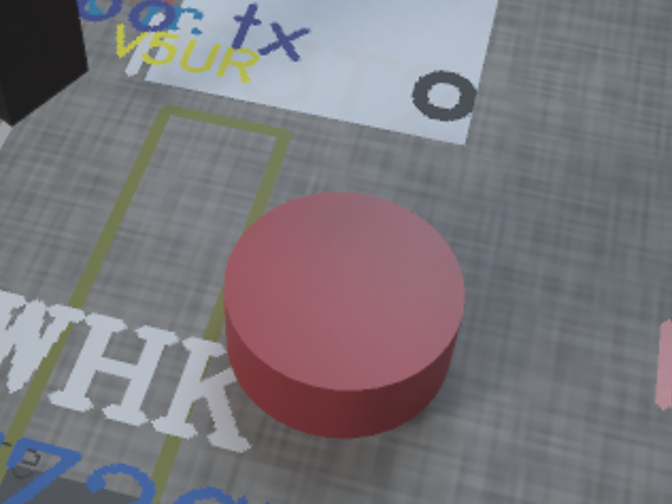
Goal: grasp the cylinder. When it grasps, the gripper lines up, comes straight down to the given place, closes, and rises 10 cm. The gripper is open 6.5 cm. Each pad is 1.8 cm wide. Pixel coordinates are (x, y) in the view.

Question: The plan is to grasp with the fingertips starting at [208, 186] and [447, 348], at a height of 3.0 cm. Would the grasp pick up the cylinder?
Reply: No
